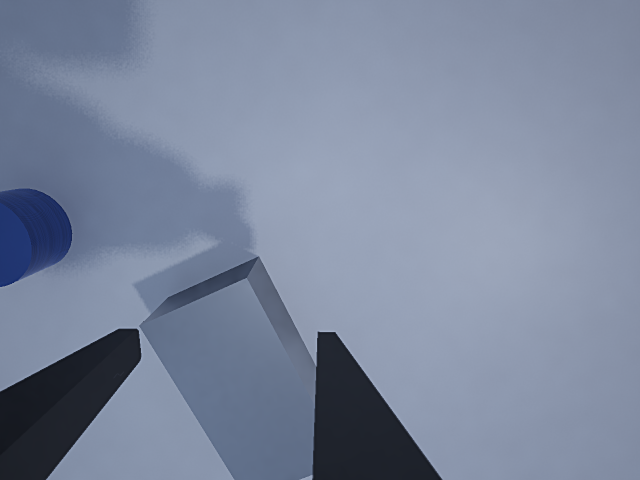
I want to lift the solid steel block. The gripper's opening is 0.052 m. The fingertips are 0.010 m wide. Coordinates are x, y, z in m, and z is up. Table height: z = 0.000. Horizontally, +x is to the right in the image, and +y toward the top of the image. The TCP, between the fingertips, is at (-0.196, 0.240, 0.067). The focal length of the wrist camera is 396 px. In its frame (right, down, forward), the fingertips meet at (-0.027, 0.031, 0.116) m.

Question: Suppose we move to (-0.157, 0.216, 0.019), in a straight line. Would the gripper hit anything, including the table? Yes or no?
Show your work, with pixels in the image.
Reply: Path of the gripper's tip: (228, 344) to (350, 341)
Height above the table: 0.067 m to 0.019 m
After 0.052 m, a finger hits the solid steel block at (266, 350).
Answer: Yes

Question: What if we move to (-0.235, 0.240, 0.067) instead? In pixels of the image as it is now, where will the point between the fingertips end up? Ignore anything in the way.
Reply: (95, 344)

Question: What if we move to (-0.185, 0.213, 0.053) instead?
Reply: (275, 396)

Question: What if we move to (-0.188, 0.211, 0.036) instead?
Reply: (272, 373)

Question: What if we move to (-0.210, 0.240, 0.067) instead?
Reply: (181, 344)
